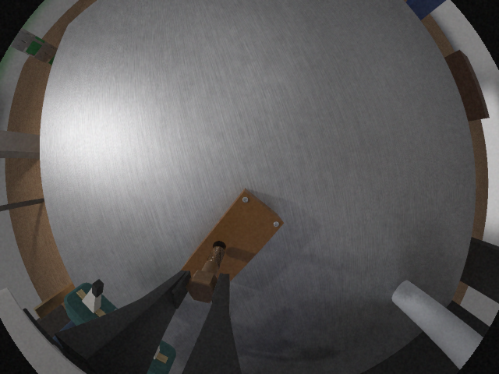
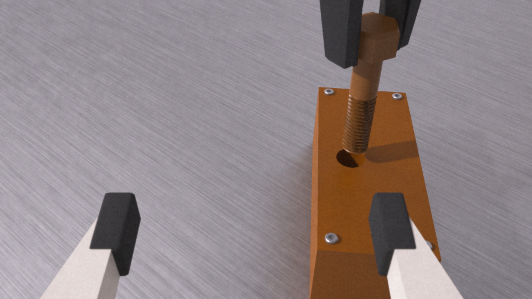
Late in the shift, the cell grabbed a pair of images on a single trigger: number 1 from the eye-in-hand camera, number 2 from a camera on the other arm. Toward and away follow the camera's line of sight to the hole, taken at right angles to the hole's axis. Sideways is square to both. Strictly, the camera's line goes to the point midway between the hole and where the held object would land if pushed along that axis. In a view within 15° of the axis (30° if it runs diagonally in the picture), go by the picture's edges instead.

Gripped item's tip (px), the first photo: (218, 251)
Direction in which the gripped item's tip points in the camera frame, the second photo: [-0.01, 0.75, 0.66]
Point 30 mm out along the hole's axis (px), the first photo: (213, 261)
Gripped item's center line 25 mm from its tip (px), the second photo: (361, 102)

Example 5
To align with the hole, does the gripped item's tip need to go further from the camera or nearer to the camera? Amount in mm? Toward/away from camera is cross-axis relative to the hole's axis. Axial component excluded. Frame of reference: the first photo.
0.9 mm nearer
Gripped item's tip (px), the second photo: (354, 146)
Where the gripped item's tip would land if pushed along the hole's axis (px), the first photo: (219, 248)

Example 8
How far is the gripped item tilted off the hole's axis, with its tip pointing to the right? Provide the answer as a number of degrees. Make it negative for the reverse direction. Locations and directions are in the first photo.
1

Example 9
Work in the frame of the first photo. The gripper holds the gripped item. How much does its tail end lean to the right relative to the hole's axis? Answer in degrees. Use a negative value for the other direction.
-1
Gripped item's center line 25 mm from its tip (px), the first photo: (212, 264)
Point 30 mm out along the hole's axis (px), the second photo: (359, 106)
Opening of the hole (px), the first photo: (219, 247)
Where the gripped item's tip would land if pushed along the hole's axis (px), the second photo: (352, 159)

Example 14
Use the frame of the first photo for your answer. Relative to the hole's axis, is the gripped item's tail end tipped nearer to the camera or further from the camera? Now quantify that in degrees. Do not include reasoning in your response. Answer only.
1 deg further
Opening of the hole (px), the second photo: (350, 157)
